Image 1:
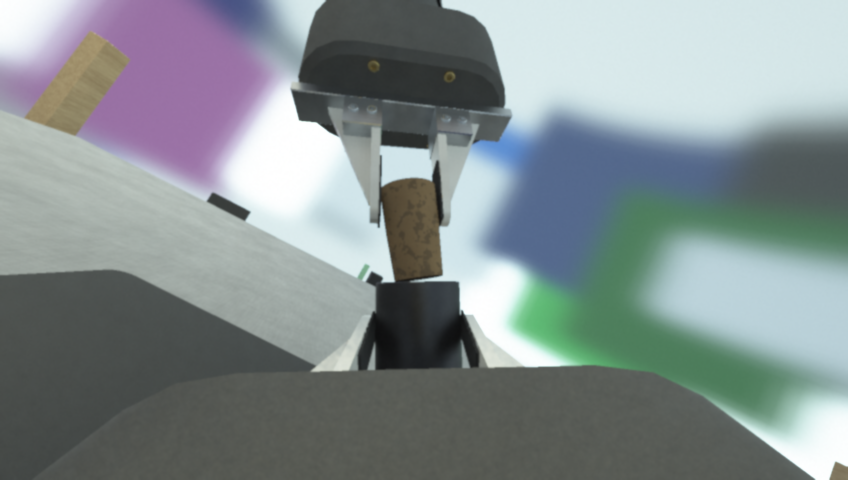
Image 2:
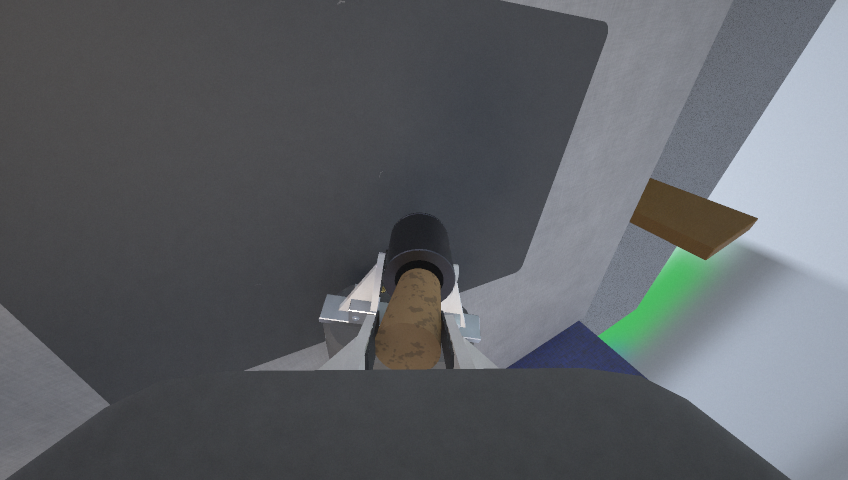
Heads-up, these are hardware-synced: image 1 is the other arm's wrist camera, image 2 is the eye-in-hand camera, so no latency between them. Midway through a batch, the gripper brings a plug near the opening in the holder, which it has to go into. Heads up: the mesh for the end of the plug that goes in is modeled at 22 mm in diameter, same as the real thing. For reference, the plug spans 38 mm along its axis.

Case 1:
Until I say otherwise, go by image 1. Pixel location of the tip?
(419, 278)
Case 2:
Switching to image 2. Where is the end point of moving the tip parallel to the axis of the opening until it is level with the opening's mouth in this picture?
(419, 284)
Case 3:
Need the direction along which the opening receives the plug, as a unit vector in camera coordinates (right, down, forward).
[-0.01, -0.47, 0.88]
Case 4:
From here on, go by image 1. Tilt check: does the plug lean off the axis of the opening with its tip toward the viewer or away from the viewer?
toward
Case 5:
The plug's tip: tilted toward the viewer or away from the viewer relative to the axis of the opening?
toward
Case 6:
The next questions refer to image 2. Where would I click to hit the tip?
(419, 286)
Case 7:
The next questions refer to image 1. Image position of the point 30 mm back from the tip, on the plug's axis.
(409, 207)
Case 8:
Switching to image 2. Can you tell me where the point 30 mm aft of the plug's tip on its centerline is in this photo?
(410, 333)
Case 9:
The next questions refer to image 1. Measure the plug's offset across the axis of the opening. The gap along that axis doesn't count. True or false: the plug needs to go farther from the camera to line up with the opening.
True
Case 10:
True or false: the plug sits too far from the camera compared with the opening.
False
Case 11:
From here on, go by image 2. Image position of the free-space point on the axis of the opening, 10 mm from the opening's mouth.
(419, 294)
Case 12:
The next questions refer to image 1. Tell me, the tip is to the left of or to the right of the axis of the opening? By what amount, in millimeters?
right, 1 mm
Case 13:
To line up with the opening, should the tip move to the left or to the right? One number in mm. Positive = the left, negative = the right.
+1
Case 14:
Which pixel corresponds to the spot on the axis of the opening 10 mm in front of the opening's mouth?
(417, 257)
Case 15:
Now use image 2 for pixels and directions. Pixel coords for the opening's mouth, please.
(419, 280)
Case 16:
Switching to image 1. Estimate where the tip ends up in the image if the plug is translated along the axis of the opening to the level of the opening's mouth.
(419, 282)
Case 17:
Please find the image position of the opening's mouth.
(417, 282)
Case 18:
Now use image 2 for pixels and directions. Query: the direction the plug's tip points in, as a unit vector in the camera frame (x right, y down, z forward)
[0.10, -0.42, 0.90]
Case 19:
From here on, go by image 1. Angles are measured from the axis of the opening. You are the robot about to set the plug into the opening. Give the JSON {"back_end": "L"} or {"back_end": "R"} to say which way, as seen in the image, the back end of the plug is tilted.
{"back_end": "L"}
